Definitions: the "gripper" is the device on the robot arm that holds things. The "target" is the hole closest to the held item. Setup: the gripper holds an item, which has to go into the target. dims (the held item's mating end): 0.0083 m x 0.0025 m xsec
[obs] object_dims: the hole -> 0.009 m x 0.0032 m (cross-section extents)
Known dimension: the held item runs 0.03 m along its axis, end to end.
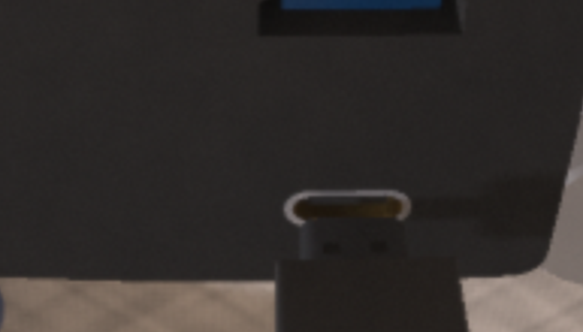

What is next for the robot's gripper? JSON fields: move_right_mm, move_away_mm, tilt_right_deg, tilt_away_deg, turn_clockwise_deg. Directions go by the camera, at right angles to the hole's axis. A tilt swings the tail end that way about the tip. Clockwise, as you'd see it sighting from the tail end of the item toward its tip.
{"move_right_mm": -0.2, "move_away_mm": -0.2, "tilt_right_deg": 0, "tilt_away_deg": 0, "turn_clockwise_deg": 0}

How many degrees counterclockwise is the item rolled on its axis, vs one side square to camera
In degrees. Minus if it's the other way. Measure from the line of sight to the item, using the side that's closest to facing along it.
-5.7
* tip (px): (352, 225)
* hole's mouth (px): (347, 208)
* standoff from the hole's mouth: 2 mm
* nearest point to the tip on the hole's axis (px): (348, 224)
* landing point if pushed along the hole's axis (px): (350, 209)
